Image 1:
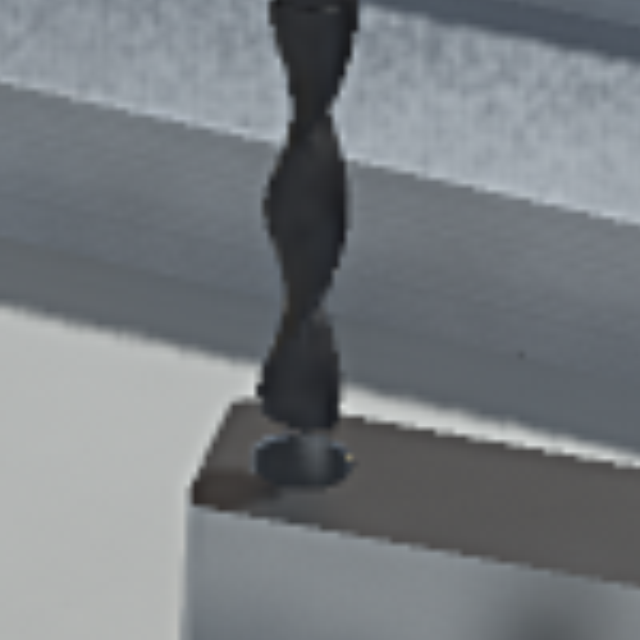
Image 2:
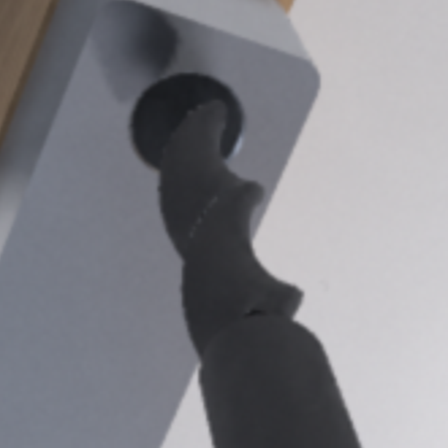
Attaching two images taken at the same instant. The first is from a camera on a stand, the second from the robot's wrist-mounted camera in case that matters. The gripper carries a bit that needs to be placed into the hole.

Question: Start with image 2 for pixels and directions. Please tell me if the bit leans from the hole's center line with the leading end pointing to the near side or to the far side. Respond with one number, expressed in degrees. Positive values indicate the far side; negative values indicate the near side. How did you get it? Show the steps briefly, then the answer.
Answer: If it were straight, the bit would be seen about 21° from end-on
It's seen about 19° from end-on
Its rear end leans 21 - 19 = 2° to the near side, so its leading end points to the far side
So: 2
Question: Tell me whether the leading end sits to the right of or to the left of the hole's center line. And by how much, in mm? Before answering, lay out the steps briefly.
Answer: Leading end at (193, 138), hole at (186, 126)
Gap along the axis ≈ 6.8 mm
Pushed straight in, it lands at (187, 119)
Its miss has a component of 2.5 px right
Scale that way ≈ 8.27 px/mm
Offset = 2.5 / 8.27 = 0.3 mm
So: 0.3 mm right
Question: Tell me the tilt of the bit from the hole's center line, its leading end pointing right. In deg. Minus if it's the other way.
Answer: 1
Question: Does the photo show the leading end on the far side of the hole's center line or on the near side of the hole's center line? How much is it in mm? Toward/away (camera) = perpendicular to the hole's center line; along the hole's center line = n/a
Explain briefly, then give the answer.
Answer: Image 2: leading end at (193, 138), hole at (186, 126)
Image 1: leading end at (298, 418), hole at (301, 461)
Let g be the gap along the axis, d the offset away from image 2's camera, and s the offset to the right in image 2
s ≈ 0.3 mm
In image 2 it looks 1.7 mm out along the axis: 0.36 g + 0.93 d = 1.7
In image 1 it looks 5.7 mm out along the axis: 0.84 g + 0.25 d + 0.48 s = 5.7
Solving: g = 6.9 mm, d = -0.8 mm
So: 0.8 mm to the near side
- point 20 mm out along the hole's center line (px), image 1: (310, 334)
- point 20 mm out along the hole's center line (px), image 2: (206, 186)
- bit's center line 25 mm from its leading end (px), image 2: (215, 212)
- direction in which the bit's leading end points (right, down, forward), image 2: [0.03, -0.28, 0.96]
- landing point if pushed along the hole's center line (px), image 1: (294, 461)
